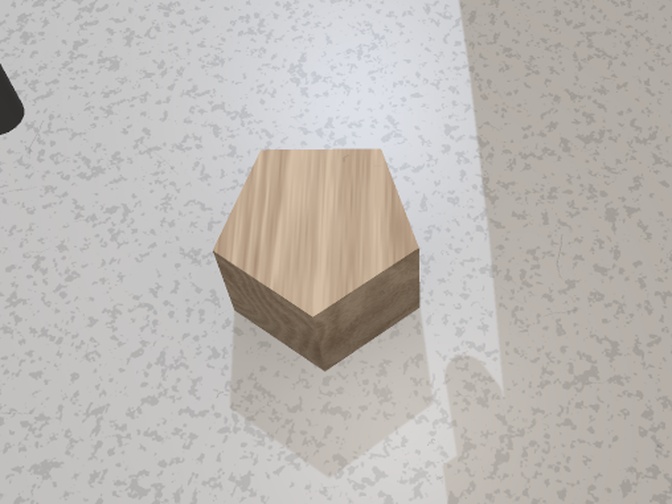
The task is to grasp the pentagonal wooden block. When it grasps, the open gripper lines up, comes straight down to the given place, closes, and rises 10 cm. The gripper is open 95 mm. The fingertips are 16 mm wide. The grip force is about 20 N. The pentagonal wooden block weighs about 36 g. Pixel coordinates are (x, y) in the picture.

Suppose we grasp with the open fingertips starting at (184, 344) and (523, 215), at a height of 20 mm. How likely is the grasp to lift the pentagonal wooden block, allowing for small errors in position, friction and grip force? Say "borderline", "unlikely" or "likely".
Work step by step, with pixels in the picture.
Way in: clear.
The fingers overlap it by 15 mm from their tips.
Width at the pads: 40 mm
Once gripped, the pads press on it about 20° from head-on.
Weight: about 36 g
Center of mass: (323, 252), 13 mm horizontally from the middle of where it's gripped
The pads can hold that.
Answer: likely
